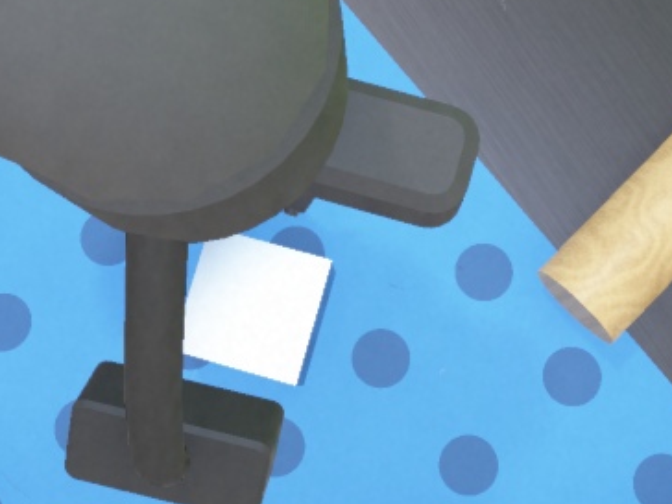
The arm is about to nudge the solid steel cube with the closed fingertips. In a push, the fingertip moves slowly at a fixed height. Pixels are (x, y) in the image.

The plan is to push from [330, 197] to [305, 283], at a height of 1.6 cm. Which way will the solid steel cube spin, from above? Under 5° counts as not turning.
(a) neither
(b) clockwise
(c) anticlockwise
b
